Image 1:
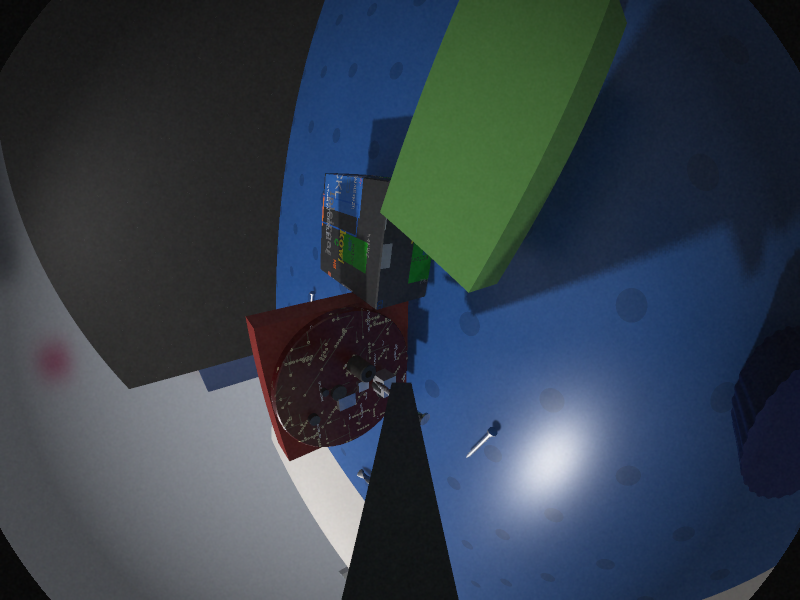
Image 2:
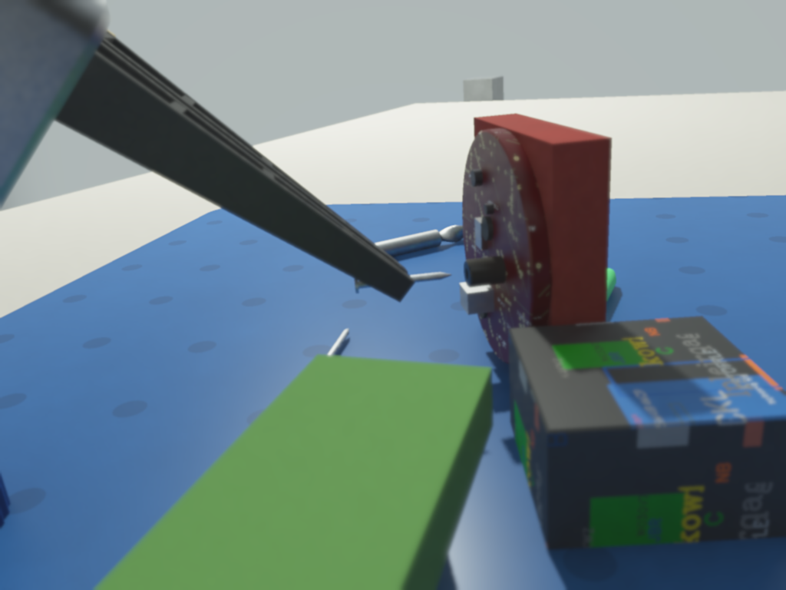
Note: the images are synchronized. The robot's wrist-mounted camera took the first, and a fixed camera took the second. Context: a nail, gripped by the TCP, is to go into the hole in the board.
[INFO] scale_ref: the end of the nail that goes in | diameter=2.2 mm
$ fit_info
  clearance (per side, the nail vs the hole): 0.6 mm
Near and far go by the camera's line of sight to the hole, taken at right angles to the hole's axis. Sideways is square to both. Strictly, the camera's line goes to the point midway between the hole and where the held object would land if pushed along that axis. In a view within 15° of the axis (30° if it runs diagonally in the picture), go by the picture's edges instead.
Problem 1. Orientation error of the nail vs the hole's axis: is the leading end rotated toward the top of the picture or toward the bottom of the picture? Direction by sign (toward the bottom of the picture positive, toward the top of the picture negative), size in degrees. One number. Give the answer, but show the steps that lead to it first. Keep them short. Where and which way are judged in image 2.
Leading end at [451, 274]
20 mm back along its center line: [385, 282]
If it were straight, that would be at [386, 283]
The difference has a component of 1.1 px toward the top of the picture
At about 3.35 px/mm, that's 1.1 / 3.35 = 0.3 mm
Its tail end leans asin(0.3 / 20) = 1° that way, so its leading end points toward the bottom of the picture
Answer: 1

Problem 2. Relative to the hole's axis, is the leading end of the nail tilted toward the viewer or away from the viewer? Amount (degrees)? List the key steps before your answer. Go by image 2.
If it were straight, the nail would be seen about 78° from end-on
It's seen about 81° from end-on
Its tail end leans 81 - 78 = 3° away from the viewer, so its leading end points toward the viewer
Answer: Toward, 3°
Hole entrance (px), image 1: [368, 374]
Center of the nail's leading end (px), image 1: [375, 381]
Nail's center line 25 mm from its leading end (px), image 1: [417, 413]
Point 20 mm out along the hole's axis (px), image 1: [399, 396]
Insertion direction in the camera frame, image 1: [-0.66, -0.24, 0.71]
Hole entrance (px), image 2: [466, 273]
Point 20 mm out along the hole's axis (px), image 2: [401, 282]
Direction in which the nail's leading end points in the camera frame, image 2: [0.99, -0.11, 0.06]
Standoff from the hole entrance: 4.5 mm
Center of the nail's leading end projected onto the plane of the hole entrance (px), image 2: [465, 273]
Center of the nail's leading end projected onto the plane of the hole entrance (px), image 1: [368, 376]
